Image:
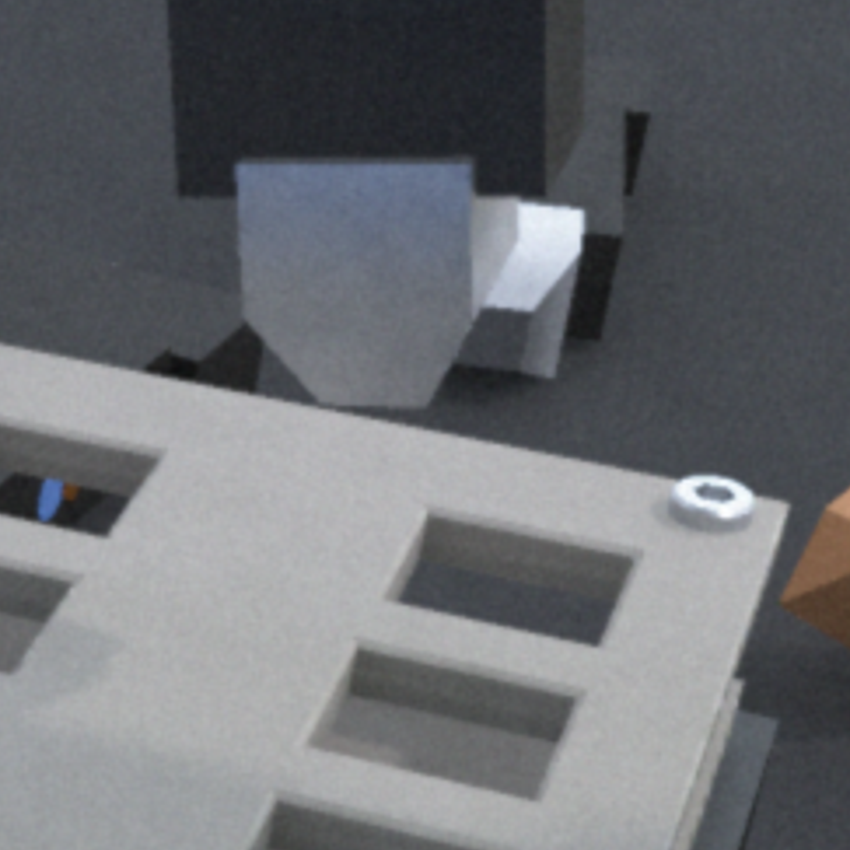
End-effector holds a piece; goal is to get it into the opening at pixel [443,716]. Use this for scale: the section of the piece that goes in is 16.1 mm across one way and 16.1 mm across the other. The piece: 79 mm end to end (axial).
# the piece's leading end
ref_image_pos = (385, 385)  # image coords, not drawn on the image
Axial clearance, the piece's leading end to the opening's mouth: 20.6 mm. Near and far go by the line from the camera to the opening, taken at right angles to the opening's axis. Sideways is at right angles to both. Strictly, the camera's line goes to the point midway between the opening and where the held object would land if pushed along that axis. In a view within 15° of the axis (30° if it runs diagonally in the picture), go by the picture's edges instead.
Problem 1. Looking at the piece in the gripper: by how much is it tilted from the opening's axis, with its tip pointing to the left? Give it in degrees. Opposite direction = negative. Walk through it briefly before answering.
Tip at (385, 385)
20 mm back along its center line: (378, 129)
If it were straight, that would be at (431, 133)
The difference has a component of 53.2 px to the left
At about 14.57 px/mm, that's 53.2 / 14.57 = 3.7 mm
Its back end leans asin(3.7 / 20) = 11° that way, so its tip points to the right
Answer: -11
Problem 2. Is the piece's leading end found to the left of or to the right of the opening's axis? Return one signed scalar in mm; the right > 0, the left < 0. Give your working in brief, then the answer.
Tip at (385, 385), opening at (443, 716)
Gap along the axis ≈ 20.6 mm
Pushed straight in, it lands at (341, 624)
Its miss has a component of 116.9 px to the left
Scale that way ≈ 13.78 px/mm
Offset = 116.9 / 13.78 = 8.5 mm
Answer: -8.5
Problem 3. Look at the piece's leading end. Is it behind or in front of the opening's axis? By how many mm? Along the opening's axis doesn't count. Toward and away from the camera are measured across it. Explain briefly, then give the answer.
Tip at (385, 385), opening at (443, 716)
Gap along the axis ≈ 20.6 mm
Pushed straight in, it lands at (341, 624)
Its miss has a component of 74.7 px away from the viewer
Scale that way ≈ 6.48 px/mm
Offset = 74.7 / 6.48 = 11.5 mm
Answer: 11.5 mm behind
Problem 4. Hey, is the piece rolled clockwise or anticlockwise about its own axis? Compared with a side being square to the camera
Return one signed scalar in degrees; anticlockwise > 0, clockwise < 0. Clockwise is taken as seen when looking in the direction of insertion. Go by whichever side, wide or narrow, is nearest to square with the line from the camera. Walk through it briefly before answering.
Across its tip, its midline runs from (334, 384) to (437, 387)
Square to the camera, that would run from (332, 389) to (438, 382)
So it's rolled about 13° clockwise
Answer: -13
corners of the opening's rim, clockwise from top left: (358, 641), (578, 691), (534, 797), (304, 741)
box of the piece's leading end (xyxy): [321, 364, 448, 407]
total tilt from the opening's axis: 11°
